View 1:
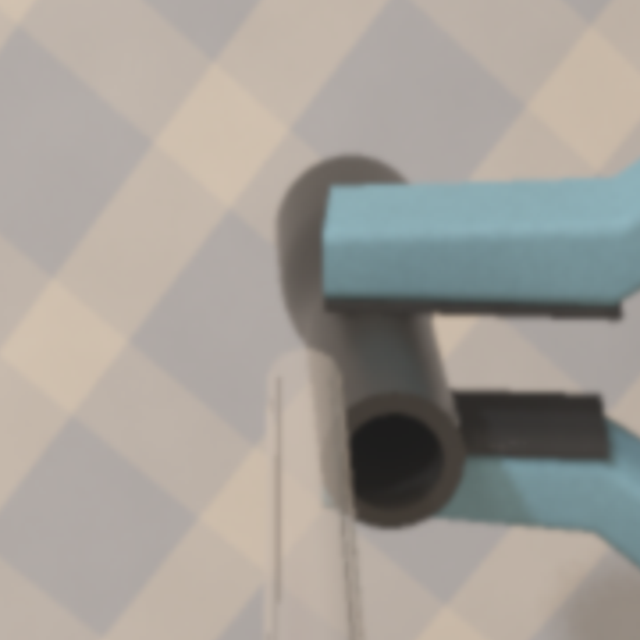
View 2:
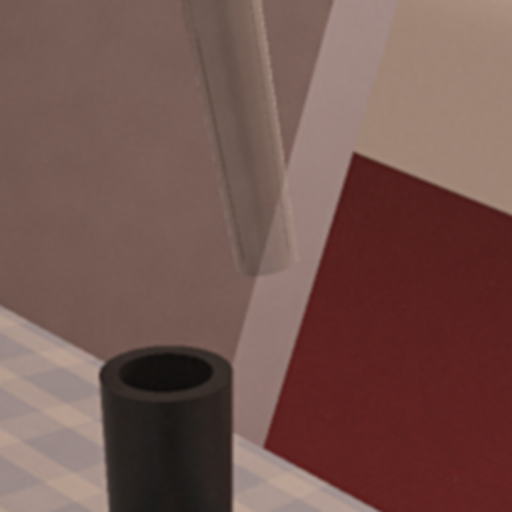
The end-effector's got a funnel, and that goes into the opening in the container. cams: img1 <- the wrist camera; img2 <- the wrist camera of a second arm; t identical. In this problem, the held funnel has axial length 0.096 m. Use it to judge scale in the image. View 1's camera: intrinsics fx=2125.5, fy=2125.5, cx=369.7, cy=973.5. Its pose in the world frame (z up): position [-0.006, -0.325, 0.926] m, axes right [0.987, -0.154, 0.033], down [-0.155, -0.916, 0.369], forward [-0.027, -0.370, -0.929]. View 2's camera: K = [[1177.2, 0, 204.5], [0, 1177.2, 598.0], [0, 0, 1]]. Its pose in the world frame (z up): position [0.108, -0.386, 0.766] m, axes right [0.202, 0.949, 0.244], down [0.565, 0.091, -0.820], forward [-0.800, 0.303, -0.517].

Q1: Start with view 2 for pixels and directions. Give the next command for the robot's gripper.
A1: Tilt the funnel's tail end 11° right, pivoting on its tip. Shift the funnel 10.6 mm left and 9.2 mm to the near side. Then guide it straight in.
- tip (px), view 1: (304, 381)
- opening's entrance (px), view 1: (392, 462)
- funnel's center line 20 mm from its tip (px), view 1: (309, 515)
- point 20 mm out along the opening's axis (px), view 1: (410, 555)
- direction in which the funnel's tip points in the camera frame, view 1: [-0.04, -0.74, 0.67]
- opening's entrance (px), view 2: (165, 372)
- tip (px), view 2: (267, 264)
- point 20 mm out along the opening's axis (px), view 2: (158, 172)
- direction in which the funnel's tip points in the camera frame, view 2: [0.20, 0.81, 0.55]
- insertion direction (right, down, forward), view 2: [0.01, 0.82, 0.57]
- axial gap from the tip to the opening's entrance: 7.9 mm
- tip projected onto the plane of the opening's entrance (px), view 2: (266, 335)
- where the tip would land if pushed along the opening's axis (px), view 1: (300, 348)
